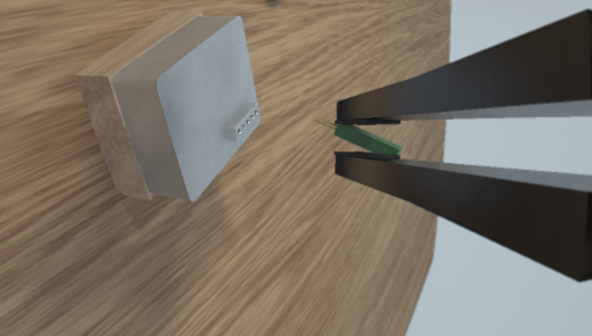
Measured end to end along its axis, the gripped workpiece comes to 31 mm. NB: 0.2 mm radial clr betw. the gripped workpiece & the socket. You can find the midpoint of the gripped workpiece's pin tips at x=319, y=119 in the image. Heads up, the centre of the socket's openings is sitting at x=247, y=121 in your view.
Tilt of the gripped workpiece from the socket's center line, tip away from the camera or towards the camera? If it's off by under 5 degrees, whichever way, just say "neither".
towards

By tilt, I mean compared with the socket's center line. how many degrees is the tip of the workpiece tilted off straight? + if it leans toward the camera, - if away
+8°

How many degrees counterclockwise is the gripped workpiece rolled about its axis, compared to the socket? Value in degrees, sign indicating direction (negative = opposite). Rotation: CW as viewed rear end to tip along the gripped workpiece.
-33

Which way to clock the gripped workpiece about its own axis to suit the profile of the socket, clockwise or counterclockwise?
counterclockwise

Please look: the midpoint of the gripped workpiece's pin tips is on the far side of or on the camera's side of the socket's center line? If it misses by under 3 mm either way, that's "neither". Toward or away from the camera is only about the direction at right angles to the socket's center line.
neither

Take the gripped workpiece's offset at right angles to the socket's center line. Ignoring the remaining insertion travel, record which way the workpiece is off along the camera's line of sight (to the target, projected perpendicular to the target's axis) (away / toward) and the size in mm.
Away, 1.7 mm

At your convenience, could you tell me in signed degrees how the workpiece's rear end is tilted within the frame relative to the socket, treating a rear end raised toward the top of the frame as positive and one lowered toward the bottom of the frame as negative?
-18°

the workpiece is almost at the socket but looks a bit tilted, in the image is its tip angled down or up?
its tip is angled up.
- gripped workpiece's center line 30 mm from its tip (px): x=396, y=153
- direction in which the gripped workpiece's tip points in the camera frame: [-0.88, -0.40, 0.26]
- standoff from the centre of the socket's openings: 27.8 mm
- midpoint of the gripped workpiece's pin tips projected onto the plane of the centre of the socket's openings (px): x=251, y=112
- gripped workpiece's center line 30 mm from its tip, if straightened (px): x=401, y=127
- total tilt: 19 degrees
